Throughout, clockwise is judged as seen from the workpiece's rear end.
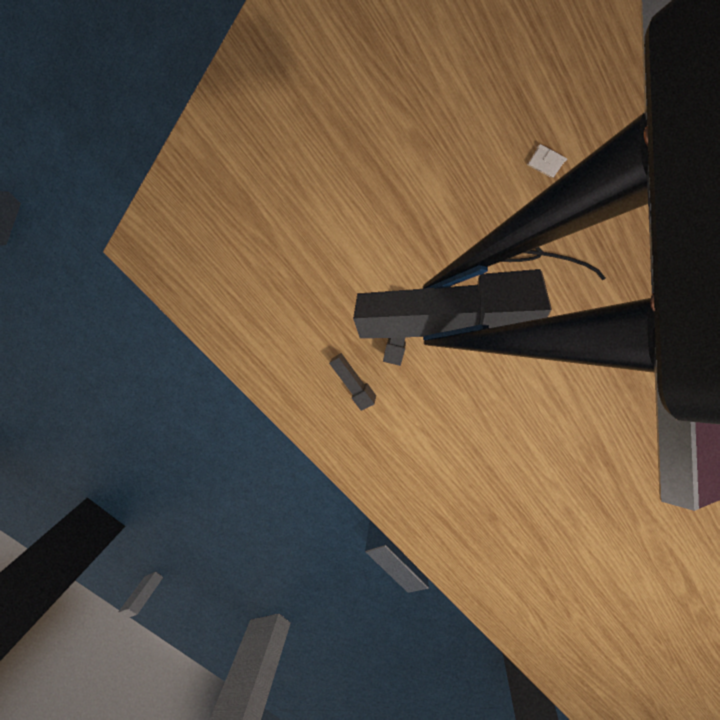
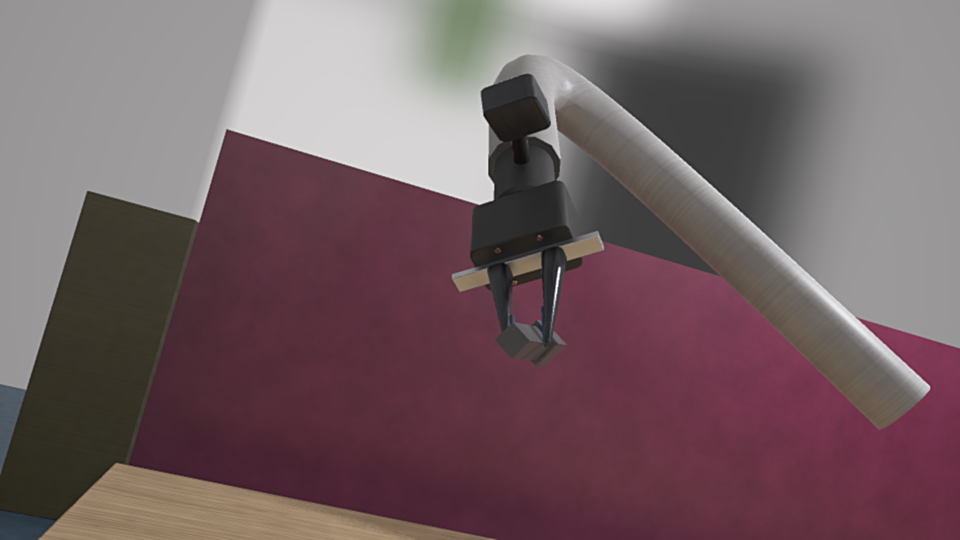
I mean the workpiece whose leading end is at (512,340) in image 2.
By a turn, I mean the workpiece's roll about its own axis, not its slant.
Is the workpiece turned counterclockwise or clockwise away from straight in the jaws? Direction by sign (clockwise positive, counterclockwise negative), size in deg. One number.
29
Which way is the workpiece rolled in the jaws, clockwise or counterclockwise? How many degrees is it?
29 degrees clockwise
